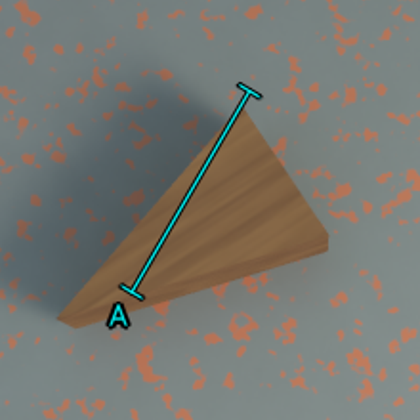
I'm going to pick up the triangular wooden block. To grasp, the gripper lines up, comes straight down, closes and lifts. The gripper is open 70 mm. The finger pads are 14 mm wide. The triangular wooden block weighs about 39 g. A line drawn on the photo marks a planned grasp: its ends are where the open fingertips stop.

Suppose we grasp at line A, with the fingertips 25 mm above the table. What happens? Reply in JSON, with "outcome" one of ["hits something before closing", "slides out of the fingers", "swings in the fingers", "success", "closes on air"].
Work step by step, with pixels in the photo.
Open fingertips: (131, 292) and (249, 91)
Way in: a finger hits the triangular wooden block at (136, 294).
Answer: {"outcome": "hits something before closing"}
